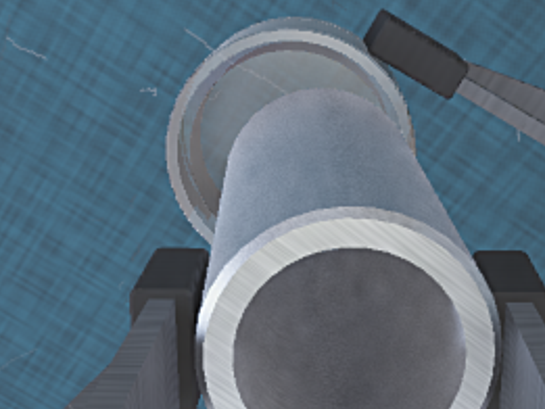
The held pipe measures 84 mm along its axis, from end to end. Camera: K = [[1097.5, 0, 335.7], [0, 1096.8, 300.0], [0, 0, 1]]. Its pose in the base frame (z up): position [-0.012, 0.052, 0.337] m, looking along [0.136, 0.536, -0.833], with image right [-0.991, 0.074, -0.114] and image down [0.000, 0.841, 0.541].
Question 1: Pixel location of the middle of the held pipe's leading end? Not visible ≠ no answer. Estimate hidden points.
(320, 183)
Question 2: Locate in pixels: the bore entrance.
(290, 156)
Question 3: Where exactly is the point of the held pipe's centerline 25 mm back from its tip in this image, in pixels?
(326, 219)
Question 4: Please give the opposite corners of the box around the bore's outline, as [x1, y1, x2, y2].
[188, 51, 393, 254]
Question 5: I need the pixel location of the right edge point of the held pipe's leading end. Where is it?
(414, 181)
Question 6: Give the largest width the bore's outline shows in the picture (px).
206 px
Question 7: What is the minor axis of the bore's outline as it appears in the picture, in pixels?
201 px
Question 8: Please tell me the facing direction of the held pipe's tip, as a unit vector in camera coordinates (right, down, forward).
[-0.05, -0.34, 0.94]
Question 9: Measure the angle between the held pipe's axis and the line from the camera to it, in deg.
14°
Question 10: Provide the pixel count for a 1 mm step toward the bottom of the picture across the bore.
5.3
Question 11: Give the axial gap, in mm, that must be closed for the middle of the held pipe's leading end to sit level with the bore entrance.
Unclear when looking along the axis: probably 0 to 16 mm. A look from the side would help.
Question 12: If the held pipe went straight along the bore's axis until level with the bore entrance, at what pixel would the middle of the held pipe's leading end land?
(321, 175)
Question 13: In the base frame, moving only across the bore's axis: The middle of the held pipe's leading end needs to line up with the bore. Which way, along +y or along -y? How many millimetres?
-y, 3.9 mm
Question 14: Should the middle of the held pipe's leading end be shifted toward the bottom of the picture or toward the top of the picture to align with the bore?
Up
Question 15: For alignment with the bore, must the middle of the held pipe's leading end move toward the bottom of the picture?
No
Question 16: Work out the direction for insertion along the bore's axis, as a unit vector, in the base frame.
[0.12, 0.23, -0.96]
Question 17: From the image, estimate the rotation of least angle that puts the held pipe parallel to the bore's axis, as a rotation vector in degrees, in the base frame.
[1, 3, 1]
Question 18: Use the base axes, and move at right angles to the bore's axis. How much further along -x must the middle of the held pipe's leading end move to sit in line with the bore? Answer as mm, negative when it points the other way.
-5.4
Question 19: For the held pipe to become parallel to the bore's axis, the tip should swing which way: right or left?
Right
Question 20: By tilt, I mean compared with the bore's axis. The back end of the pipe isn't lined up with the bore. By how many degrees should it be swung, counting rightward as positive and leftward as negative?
-3°
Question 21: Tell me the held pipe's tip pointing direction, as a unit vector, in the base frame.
[0.18, 0.22, -0.96]
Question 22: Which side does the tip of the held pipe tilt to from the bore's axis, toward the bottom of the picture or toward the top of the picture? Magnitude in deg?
Up, 1°
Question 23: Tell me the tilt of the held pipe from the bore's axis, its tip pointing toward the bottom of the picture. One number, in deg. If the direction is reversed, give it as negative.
-1
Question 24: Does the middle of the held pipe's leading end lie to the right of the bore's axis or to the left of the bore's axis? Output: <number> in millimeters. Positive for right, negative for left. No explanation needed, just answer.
5.7
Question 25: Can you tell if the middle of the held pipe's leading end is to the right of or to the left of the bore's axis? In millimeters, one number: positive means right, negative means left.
5.7
